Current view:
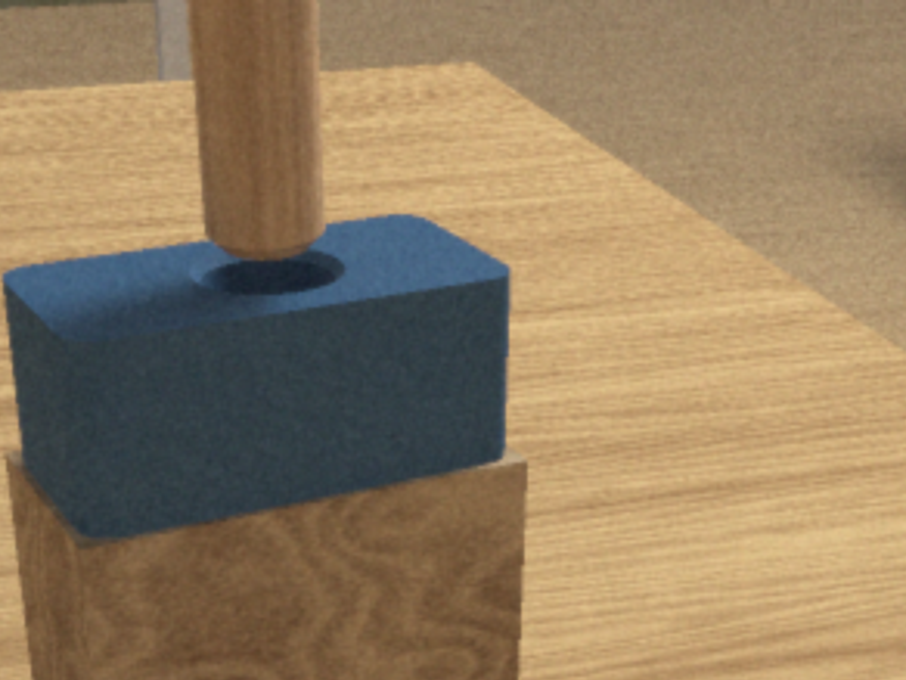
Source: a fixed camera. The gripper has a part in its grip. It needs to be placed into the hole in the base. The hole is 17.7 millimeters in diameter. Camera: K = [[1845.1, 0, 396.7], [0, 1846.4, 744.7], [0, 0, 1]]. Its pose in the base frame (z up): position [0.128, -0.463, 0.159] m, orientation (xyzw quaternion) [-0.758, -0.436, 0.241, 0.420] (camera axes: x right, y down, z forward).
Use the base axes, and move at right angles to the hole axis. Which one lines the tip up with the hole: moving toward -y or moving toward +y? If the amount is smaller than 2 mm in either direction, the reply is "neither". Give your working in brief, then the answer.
Move to the right ≈ 0.1 mm, along [0.44, 0.90, 0.00]
Move away from the viewer ≈ 5.9 mm, along [-0.90, 0.44, 0.00]
y: 0.1 × 0.9 + 5.9 × 0.44 = 2.7 mm
So: +y
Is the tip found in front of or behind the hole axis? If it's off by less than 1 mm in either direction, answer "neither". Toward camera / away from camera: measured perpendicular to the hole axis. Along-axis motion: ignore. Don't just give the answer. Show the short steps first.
Tip at [265, 244], hole at [267, 269]
Gap along the axis ≈ 5.1 mm
Pushed straight in, it lands at [267, 284]
Its miss has a component of 14.4 px toward the viewer
Scale that way ≈ 2.44 px/mm
Offset = 14.4 / 2.44 = 5.9 mm
So: In front
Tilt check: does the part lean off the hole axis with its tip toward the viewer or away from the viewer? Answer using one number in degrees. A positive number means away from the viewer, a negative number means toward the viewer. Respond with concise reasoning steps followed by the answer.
If it were straight, the part would be seen about 73° from end-on
It's seen about 71° from end-on
Its rear end leans 73 - 71 = 2° toward the viewer, so its tip points away from the viewer
So: +2
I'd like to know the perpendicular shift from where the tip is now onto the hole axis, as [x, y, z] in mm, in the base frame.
[-5.2, 2.7, 0.0]
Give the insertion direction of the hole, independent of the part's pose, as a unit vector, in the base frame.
[0.00, 0.00, -1.00]
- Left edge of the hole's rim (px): [199, 271]
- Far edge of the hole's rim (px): [266, 249]
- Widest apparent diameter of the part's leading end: 88 px
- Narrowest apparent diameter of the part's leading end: 30 px
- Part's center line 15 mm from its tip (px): [259, 124]
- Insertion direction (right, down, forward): [0.00, 0.85, 0.53]
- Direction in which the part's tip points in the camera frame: [0.01, 0.83, 0.56]
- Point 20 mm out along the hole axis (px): [261, 112]
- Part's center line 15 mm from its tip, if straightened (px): [261, 123]
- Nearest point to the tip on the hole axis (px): [266, 231]
